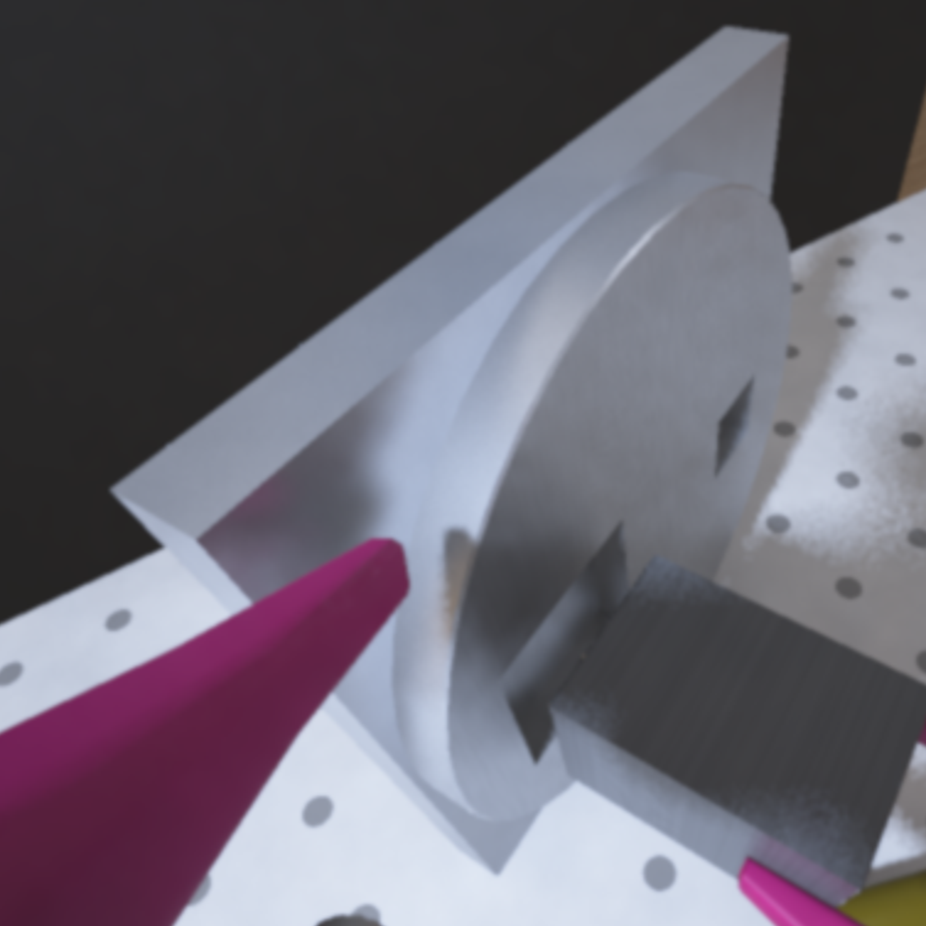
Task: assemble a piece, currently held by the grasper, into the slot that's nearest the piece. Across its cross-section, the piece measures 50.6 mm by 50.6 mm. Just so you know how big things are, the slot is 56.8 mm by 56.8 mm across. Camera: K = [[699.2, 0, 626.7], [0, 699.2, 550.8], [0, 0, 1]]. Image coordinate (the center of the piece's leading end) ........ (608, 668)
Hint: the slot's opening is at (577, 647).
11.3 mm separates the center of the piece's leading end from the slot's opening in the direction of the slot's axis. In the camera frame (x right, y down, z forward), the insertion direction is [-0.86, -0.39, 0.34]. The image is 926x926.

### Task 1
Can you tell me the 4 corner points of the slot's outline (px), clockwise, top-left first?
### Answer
(622, 518), (632, 623), (535, 766), (497, 681)

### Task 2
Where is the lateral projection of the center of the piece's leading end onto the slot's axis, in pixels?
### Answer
(610, 664)

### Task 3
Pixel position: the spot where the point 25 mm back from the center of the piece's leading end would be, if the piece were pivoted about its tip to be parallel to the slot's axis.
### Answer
(686, 709)

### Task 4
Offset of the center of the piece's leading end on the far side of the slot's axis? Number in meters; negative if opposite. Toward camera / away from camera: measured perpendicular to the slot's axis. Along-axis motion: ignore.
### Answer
0.000

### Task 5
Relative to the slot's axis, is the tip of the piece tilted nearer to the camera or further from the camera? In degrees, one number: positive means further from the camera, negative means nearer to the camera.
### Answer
-2

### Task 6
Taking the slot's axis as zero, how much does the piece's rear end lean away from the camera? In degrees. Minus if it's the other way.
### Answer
2
